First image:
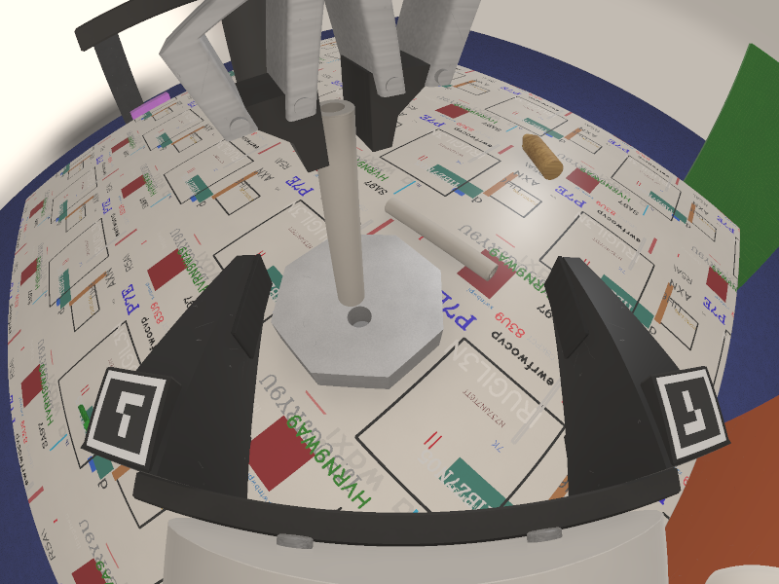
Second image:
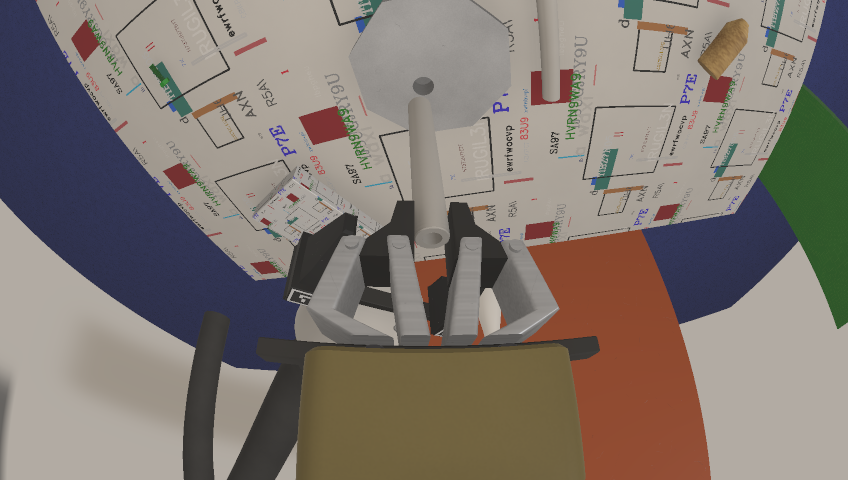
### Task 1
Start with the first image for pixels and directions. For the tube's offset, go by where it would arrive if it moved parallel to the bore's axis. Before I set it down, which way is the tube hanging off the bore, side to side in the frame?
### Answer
Left
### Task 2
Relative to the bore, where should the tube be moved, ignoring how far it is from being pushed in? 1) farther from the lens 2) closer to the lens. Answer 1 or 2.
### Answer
1
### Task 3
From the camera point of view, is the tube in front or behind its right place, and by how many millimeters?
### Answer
In front, 2 mm
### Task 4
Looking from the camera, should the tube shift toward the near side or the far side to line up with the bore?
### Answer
Far side
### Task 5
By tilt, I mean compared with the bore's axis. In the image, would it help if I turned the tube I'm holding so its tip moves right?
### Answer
Yes
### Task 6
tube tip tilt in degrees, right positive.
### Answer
-2
